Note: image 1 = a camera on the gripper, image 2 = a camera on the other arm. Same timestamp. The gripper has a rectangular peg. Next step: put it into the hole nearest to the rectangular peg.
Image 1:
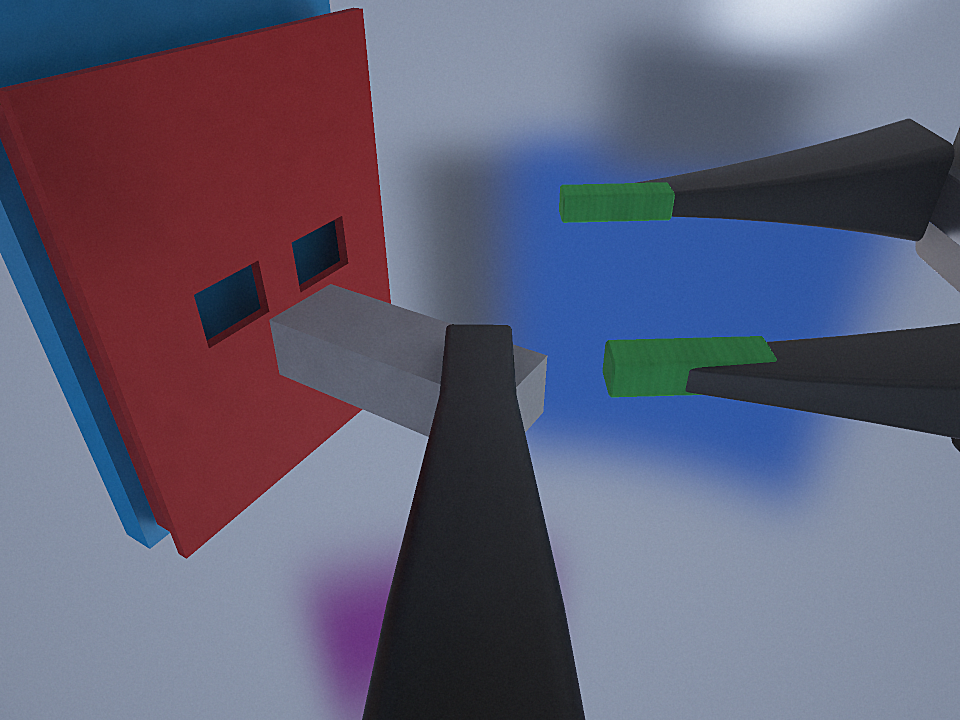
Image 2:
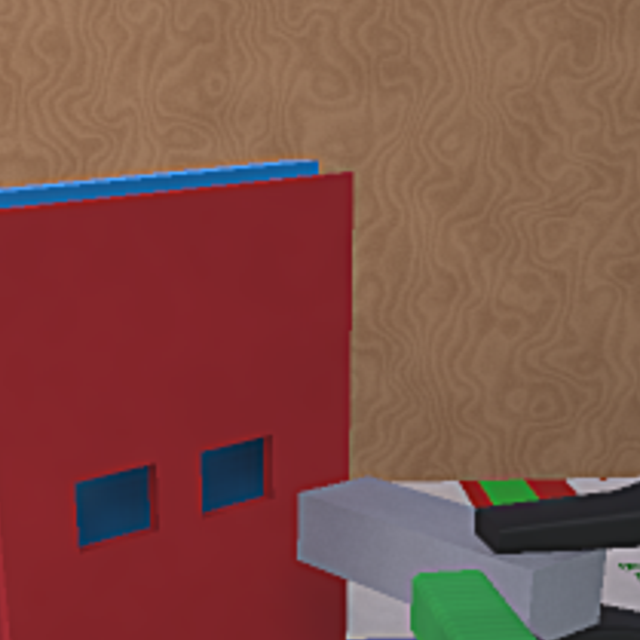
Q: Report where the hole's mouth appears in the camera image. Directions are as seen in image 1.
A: x=234, y=303
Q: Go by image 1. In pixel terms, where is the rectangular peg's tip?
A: x=305, y=328
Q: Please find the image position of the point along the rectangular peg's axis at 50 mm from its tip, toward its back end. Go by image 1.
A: x=513, y=405
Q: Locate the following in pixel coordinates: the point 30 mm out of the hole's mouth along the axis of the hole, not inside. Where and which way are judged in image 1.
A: x=333, y=341
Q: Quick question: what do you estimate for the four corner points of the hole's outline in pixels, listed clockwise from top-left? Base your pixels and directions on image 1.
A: x=193, y=294, x=258, y=260, x=269, y=311, x=208, y=348
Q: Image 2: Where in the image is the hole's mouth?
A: x=238, y=476
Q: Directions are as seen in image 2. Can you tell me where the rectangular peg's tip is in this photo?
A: x=333, y=517
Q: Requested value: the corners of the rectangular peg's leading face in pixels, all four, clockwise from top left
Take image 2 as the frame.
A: x=298, y=493, x=368, y=475, x=365, y=540, x=297, y=559
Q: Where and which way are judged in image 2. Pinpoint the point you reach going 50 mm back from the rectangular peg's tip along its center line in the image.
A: x=556, y=594
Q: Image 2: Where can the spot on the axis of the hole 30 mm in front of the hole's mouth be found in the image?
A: x=341, y=511
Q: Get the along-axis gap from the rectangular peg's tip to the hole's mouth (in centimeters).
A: 2.52 cm
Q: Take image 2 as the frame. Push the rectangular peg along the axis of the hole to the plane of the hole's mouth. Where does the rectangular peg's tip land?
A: x=248, y=487
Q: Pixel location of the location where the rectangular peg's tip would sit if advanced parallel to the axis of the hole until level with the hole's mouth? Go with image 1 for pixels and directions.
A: x=222, y=297
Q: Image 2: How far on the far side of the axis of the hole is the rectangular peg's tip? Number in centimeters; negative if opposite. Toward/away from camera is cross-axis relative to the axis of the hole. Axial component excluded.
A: 0.36
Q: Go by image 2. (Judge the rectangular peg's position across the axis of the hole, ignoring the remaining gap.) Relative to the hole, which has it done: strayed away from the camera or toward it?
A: away
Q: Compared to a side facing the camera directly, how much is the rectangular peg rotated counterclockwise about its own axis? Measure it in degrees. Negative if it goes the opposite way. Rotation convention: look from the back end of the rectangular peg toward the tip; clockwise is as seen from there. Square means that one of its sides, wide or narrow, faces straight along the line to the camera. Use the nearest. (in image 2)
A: 25
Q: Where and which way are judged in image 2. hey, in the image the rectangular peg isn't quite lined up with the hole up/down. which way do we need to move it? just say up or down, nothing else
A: up
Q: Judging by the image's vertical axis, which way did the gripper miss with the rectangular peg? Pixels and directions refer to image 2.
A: Down
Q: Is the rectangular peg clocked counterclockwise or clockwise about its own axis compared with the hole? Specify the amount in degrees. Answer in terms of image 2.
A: clockwise, 2°
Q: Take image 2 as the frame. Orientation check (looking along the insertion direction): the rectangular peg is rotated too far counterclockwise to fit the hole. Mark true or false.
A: False
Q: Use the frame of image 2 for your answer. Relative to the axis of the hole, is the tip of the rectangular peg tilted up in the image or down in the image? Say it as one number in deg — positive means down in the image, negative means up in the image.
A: 0
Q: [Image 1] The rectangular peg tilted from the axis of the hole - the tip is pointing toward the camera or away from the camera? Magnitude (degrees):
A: 0°
